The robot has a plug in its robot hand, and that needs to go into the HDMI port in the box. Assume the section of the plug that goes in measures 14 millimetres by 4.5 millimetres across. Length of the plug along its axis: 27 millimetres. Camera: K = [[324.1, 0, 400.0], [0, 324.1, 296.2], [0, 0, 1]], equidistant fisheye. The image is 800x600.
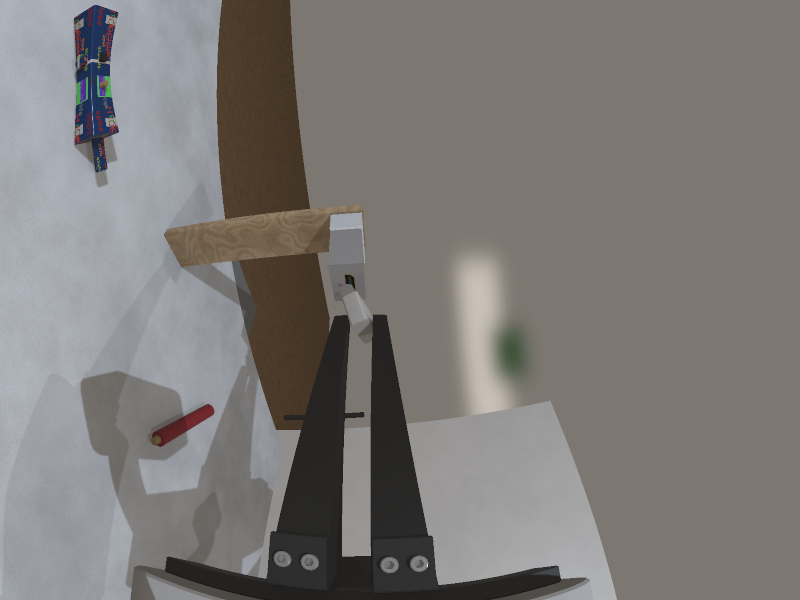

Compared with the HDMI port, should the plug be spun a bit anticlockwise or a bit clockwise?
clockwise
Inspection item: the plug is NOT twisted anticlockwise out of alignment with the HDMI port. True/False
False
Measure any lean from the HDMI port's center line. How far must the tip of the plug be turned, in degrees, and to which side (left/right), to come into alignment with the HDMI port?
14 degrees, right
